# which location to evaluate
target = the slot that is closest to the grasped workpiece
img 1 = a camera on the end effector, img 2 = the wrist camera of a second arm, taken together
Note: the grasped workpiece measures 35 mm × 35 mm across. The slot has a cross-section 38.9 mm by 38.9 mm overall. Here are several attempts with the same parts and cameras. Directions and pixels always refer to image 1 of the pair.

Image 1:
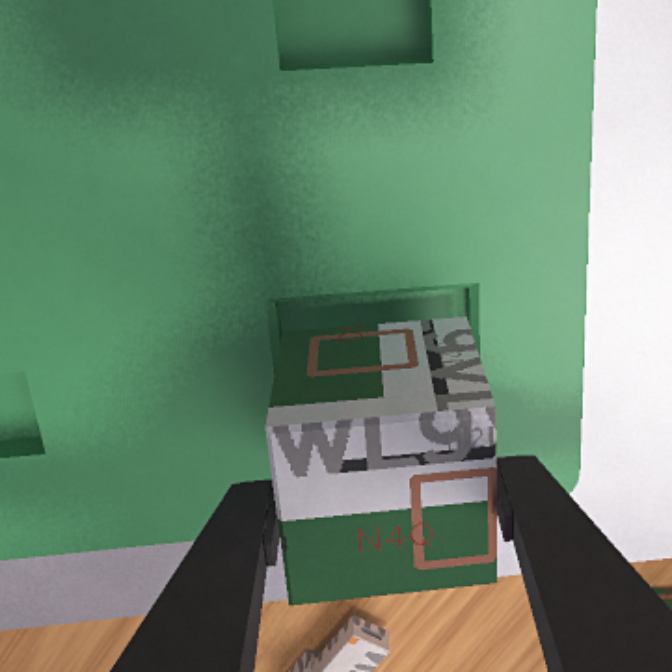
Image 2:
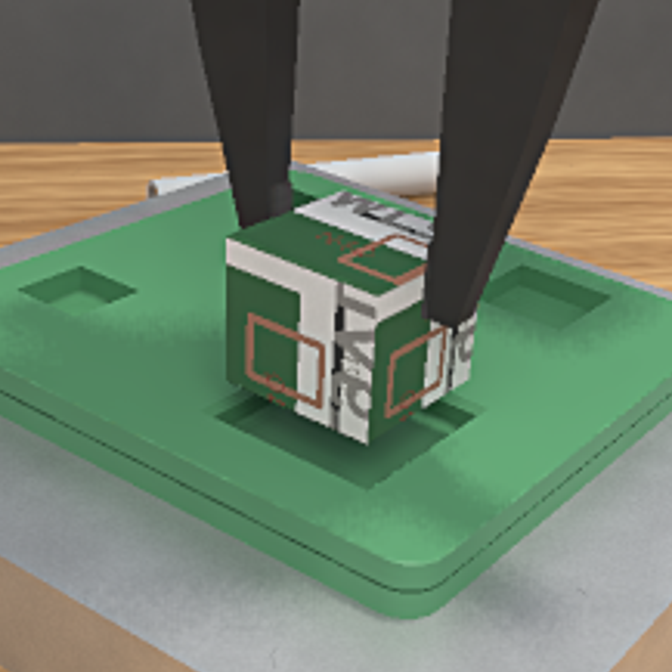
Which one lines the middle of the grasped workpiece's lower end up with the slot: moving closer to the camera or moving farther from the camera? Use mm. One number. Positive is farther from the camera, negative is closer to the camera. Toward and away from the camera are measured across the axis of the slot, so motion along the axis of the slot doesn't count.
0.0
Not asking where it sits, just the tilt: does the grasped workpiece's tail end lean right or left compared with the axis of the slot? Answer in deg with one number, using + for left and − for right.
0
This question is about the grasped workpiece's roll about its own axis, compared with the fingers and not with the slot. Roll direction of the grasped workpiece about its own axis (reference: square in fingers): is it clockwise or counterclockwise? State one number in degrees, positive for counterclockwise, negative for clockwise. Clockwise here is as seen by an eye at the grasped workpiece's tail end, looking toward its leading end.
0
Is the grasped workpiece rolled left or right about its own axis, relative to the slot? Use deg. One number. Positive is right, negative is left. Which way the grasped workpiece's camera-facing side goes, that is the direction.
0
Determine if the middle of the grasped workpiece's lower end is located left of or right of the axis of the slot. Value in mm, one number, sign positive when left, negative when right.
0.0

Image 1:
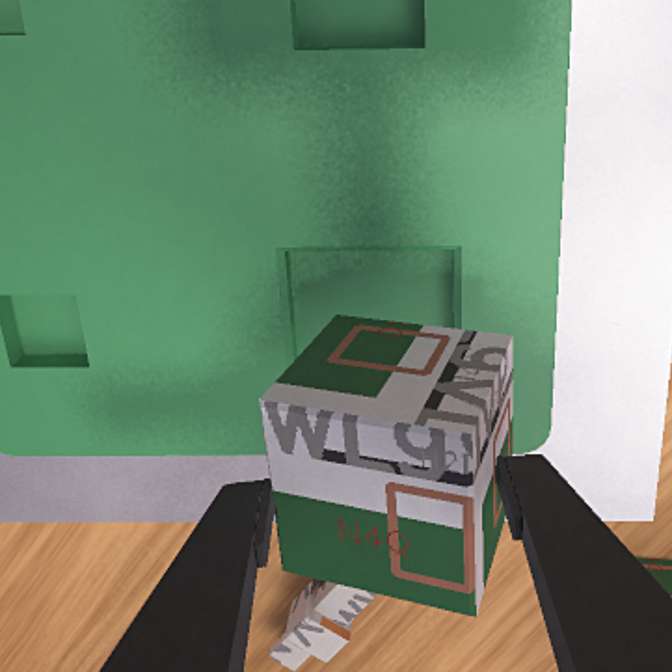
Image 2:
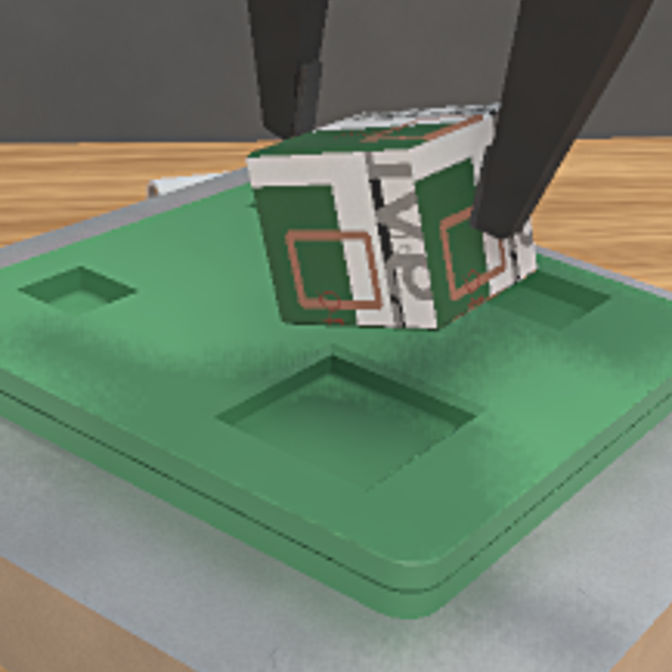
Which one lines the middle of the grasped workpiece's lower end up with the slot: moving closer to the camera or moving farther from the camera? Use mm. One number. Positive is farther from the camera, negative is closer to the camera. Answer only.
1.3
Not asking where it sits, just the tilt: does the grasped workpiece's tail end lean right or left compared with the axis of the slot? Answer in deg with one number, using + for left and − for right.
17
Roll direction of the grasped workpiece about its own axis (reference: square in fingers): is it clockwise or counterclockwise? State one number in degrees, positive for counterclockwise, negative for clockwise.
0
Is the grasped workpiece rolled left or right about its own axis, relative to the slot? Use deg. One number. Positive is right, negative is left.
-1
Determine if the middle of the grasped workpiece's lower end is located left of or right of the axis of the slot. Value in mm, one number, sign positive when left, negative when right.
-13.1
